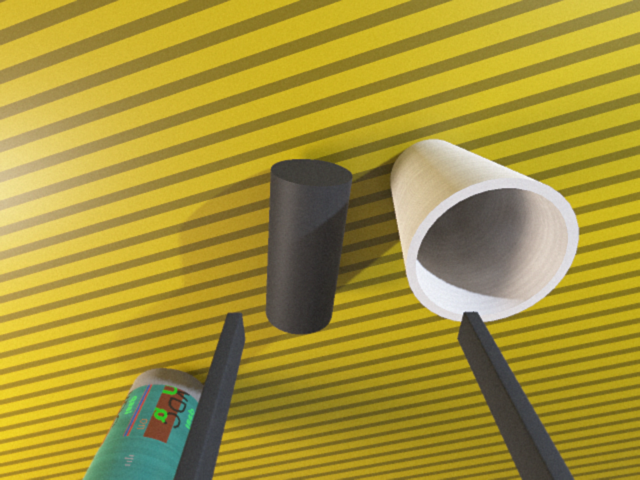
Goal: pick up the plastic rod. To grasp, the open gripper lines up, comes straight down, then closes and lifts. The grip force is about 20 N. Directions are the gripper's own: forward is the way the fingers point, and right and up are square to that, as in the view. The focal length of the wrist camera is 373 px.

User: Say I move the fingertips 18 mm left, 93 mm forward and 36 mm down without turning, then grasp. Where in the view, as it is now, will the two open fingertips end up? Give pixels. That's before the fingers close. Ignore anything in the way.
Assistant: (247, 262) and (361, 262)

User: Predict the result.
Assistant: It's held firmly, and lifts cleanly.
